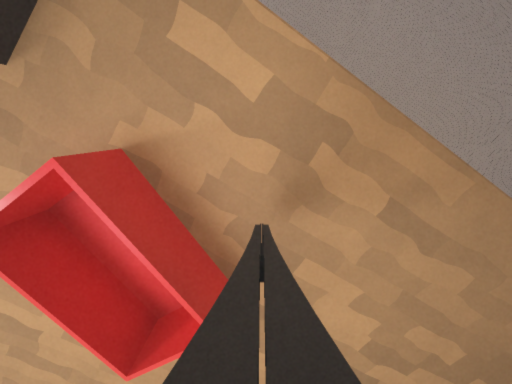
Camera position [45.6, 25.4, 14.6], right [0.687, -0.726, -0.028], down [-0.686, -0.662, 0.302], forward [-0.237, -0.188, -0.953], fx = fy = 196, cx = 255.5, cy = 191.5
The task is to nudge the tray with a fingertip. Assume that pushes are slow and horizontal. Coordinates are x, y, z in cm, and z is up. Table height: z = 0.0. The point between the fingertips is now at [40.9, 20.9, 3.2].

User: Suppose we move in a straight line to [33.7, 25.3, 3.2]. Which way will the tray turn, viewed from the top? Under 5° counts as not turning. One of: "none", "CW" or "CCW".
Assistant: none

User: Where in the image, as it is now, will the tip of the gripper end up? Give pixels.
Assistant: [145, 260]
